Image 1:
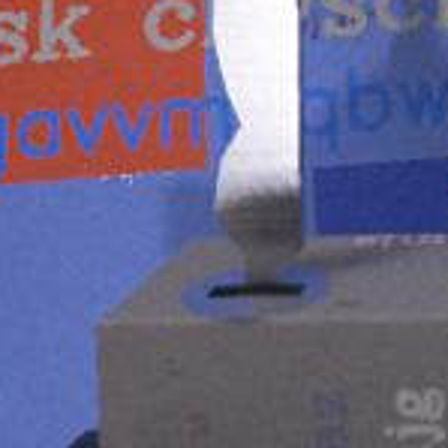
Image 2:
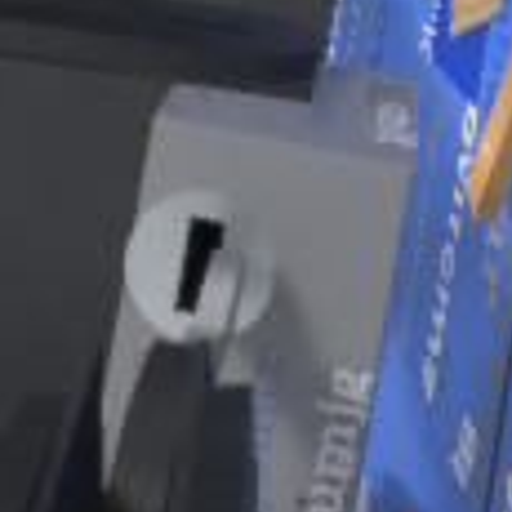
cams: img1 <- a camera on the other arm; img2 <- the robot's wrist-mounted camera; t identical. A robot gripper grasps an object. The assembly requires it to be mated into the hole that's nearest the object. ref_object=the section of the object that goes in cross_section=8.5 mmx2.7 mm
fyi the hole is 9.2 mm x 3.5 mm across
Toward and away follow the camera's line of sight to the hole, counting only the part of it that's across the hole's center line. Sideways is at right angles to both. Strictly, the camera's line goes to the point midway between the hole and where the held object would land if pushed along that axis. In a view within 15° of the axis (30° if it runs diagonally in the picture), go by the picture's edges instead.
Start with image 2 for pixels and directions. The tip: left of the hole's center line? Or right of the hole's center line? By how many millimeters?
Right, 2.9 mm

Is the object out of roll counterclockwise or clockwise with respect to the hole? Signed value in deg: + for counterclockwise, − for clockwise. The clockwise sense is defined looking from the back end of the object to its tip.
1
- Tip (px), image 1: (261, 278)
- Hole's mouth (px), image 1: (257, 290)
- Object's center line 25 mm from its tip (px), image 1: (256, 31)
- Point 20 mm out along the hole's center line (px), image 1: (250, 87)
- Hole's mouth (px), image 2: (200, 266)
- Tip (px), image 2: (231, 269)
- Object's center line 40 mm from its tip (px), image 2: (151, 499)
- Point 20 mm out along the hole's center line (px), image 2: (162, 358)
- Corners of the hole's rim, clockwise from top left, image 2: (190, 215), (226, 222), (209, 317), (173, 310)
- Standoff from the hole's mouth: 0.2 mm
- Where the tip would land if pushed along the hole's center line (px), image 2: (232, 268)
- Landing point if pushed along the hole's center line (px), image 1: (261, 280)
